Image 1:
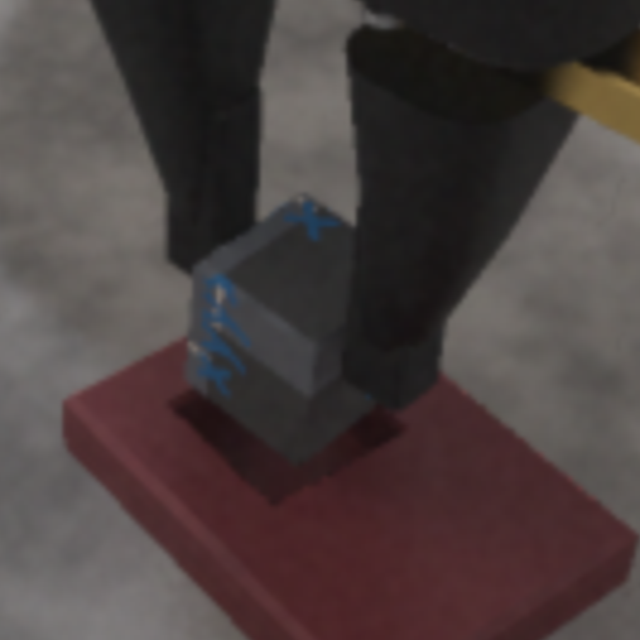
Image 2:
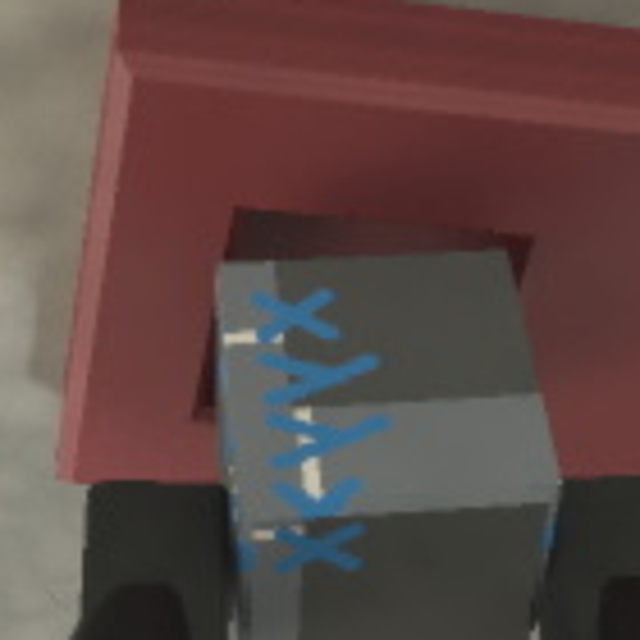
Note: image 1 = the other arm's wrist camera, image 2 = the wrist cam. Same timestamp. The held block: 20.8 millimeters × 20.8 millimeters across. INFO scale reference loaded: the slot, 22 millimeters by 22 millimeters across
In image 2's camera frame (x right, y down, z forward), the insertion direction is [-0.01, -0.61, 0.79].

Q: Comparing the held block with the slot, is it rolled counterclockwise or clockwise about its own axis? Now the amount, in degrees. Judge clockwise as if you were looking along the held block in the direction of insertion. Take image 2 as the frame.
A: counterclockwise, 8°
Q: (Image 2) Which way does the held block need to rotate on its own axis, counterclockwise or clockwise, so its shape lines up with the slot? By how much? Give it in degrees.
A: clockwise, 8°
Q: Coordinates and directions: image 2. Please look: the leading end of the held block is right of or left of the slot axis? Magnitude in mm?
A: left, 1 mm
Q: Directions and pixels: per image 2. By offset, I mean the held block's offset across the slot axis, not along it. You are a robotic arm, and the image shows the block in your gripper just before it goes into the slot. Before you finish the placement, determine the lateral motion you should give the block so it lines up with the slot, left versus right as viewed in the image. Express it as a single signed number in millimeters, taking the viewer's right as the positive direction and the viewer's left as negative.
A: +1 mm
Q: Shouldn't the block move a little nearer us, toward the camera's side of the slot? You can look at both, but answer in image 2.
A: No
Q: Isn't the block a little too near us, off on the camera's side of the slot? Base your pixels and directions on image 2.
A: Yes
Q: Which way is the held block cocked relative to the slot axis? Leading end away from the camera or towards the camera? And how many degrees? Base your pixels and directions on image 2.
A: towards, 1°
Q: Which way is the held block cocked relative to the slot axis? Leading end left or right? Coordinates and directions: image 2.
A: left
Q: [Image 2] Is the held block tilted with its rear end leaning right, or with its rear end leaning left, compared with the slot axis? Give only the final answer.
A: right
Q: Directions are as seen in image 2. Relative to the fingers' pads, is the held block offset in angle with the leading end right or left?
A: left
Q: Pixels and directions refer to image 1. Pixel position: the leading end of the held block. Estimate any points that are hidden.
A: [292, 386]
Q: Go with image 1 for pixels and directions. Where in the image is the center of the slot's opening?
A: [286, 415]
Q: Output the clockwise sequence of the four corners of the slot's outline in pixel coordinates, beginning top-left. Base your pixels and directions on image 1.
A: [174, 404], [296, 337], [400, 427], [275, 501]
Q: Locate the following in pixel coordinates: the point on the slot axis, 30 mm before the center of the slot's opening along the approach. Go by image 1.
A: [298, 251]
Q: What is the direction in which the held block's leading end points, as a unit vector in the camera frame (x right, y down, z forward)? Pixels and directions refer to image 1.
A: [-0.05, 0.68, 0.73]
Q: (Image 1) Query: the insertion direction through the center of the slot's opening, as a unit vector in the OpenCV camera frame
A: [-0.01, 0.72, 0.69]
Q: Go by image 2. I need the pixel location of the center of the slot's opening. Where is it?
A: [365, 334]
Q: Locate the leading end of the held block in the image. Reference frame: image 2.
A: [354, 348]
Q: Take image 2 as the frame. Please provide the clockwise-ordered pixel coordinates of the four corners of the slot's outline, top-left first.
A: [245, 216], [537, 245], [472, 438], [203, 415]
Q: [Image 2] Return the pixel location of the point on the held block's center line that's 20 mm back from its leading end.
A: [388, 559]
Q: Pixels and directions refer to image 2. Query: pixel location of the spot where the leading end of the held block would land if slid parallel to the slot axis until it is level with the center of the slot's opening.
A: [352, 315]
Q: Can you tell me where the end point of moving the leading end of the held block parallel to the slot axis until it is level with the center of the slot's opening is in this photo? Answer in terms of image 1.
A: [291, 404]
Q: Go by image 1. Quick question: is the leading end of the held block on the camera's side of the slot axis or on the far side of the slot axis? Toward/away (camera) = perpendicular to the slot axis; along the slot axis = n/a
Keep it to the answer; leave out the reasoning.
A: far side
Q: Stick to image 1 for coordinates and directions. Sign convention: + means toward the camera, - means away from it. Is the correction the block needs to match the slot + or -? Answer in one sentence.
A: The correction is +.
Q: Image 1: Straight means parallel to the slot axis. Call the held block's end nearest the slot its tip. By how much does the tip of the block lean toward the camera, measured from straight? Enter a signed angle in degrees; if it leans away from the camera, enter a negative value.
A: -3°
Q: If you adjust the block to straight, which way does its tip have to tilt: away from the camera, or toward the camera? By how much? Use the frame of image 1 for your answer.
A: Toward the camera, 3 degrees
